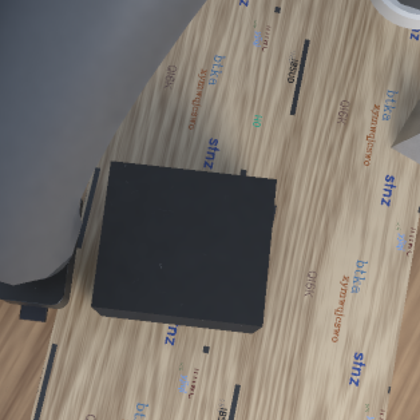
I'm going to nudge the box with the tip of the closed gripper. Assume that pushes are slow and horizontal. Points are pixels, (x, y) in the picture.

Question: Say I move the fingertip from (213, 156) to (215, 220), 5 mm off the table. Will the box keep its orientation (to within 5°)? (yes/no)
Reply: no
